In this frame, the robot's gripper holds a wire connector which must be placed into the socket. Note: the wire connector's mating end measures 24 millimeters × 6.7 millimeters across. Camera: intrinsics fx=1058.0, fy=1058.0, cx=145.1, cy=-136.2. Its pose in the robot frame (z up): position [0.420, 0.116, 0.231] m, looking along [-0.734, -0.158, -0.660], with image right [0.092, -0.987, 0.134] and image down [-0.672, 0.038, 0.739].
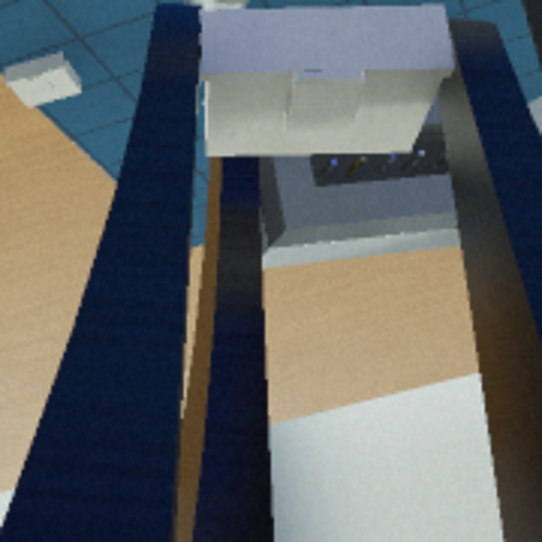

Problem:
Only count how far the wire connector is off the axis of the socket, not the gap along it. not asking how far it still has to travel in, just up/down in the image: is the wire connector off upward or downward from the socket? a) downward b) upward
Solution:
a
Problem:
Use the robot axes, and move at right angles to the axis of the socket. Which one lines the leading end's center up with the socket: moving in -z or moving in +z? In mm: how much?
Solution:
-z, 0.4 mm
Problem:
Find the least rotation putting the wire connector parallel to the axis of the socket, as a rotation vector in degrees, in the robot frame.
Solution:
[1, -5, -8]
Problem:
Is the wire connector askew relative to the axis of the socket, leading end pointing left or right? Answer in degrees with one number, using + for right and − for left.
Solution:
+8.3
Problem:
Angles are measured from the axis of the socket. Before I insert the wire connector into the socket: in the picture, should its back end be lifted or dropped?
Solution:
Dropped
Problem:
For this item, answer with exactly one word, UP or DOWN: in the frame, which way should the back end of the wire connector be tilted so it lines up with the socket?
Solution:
DOWN
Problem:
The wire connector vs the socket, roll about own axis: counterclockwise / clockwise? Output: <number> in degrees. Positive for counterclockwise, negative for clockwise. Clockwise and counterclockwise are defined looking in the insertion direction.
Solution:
-7.0
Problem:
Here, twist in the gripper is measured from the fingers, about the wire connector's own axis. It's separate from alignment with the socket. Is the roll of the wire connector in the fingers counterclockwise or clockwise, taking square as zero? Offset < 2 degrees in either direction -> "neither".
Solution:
counterclockwise
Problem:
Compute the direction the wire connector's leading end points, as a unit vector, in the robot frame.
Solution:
[-0.99, -0.14, -0.08]
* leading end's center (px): (304, 128)
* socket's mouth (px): (396, 152)
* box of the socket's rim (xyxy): [304, 119, 488, 187]
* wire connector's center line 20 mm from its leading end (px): (321, 52)
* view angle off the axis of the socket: 26.0 degrees
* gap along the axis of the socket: 15.0 mm
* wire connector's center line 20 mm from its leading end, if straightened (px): (350, 65)
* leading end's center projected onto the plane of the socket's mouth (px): (277, 165)
